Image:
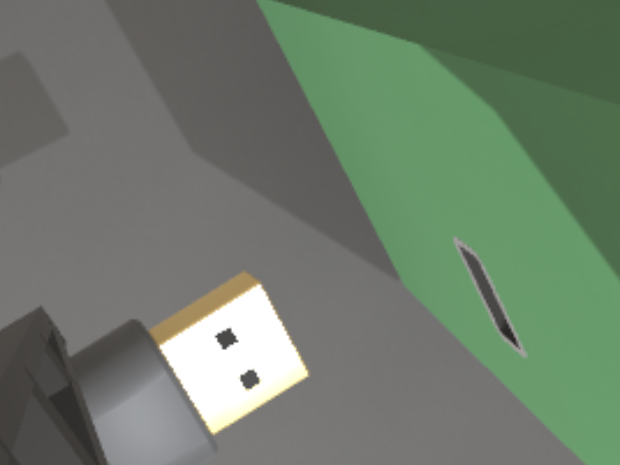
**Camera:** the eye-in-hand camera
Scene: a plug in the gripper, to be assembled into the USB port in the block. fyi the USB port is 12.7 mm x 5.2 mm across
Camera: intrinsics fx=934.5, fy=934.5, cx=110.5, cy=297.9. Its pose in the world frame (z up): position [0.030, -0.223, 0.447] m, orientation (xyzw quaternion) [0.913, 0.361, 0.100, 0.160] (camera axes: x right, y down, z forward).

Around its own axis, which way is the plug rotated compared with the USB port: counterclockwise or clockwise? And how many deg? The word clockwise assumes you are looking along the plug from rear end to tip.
0.0°
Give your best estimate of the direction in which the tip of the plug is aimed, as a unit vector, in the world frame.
[0.28, 0.95, -0.15]
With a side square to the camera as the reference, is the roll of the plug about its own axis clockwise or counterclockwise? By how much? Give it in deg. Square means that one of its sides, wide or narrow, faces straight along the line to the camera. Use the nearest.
Clockwise, 26.9°
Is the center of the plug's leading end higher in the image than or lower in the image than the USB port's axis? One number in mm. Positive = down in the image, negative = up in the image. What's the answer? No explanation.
-8.5
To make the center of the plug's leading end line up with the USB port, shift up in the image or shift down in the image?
Down
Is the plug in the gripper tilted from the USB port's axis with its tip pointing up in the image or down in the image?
Up
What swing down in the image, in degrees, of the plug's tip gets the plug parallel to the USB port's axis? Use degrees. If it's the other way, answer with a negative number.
2.6
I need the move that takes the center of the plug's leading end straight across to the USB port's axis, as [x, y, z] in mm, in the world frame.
[12.6, -3.4, -5.9]
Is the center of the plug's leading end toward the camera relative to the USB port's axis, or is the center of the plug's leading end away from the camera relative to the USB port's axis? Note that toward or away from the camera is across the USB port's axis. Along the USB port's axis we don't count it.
Toward
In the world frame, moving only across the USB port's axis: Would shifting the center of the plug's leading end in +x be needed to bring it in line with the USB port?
Yes
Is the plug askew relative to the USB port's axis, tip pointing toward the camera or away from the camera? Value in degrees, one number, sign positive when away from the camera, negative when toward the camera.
8.2
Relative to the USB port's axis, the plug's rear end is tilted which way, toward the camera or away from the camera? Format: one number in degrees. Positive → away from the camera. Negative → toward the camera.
-8.2
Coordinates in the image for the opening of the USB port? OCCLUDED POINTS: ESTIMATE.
(489, 297)
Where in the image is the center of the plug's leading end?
(278, 322)
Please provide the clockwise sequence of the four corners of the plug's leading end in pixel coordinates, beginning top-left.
(245, 268), (260, 280), (311, 375), (294, 359)
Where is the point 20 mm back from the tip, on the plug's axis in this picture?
(112, 425)
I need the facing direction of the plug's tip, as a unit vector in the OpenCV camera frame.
[0.85, -0.53, 0.01]
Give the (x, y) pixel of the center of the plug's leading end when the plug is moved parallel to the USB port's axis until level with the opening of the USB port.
(466, 215)
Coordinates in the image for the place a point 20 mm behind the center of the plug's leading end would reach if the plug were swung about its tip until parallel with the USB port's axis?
(111, 416)
